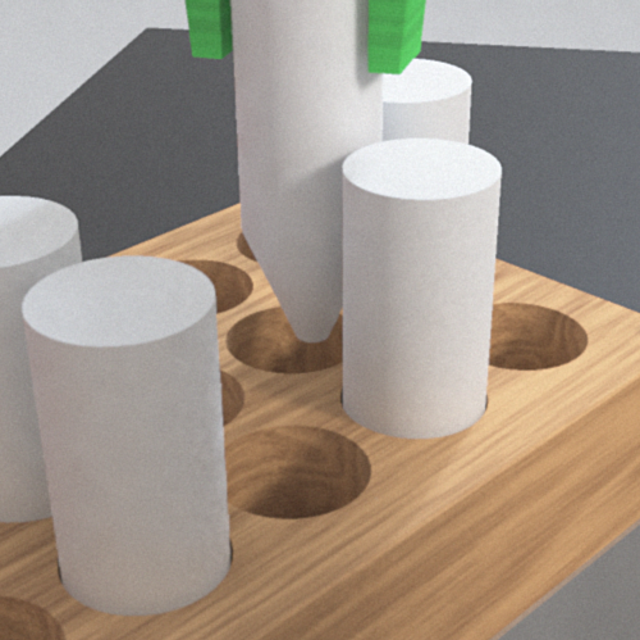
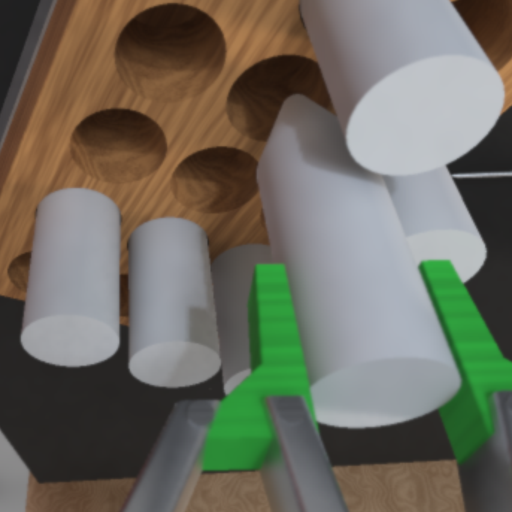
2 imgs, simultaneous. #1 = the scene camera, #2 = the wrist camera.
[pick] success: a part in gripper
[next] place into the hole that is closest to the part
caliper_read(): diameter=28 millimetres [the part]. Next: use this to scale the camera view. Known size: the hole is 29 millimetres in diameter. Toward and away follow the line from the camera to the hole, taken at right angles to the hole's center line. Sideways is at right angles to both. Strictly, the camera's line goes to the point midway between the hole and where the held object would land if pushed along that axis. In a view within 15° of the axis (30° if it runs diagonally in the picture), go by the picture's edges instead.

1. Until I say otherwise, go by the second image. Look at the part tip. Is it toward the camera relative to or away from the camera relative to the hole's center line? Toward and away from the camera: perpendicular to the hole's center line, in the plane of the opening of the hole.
Away

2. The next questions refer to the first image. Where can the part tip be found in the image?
(312, 334)

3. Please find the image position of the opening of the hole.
(293, 338)

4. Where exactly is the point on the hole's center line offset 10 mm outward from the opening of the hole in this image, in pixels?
(292, 296)

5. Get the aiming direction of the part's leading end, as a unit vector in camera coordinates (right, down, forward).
[0.02, 0.86, 0.52]

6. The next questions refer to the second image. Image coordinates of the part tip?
(295, 104)

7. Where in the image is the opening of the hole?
(278, 100)

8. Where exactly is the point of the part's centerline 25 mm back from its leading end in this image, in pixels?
(313, 166)

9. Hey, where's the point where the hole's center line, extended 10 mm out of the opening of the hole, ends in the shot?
(284, 123)

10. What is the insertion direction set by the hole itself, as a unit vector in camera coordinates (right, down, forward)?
[-0.01, -0.77, 0.64]

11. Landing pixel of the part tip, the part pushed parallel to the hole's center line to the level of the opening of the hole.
(294, 100)

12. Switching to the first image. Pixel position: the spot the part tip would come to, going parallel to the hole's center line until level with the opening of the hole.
(312, 341)
